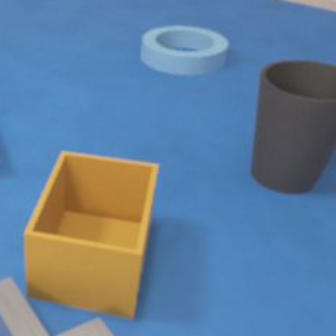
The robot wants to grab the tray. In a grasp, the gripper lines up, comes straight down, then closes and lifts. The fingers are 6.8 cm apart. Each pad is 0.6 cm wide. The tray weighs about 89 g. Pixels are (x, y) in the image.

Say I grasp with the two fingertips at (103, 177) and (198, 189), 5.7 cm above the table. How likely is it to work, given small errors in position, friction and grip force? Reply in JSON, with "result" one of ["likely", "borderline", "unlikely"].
{"result": "borderline"}
